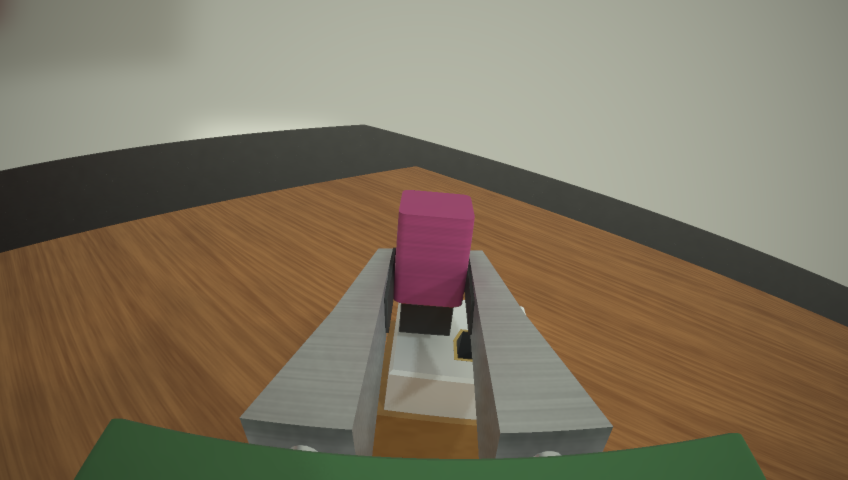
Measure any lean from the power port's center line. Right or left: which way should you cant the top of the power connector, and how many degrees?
Right, 2 degrees

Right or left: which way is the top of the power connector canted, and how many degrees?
Left, 2 degrees

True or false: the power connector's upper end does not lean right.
true

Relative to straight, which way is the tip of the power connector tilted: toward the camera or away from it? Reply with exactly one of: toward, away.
away

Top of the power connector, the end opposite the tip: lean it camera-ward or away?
Away

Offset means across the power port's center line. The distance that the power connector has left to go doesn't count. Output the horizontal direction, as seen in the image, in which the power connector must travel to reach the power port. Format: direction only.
right

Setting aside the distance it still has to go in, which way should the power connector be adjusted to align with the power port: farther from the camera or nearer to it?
Nearer
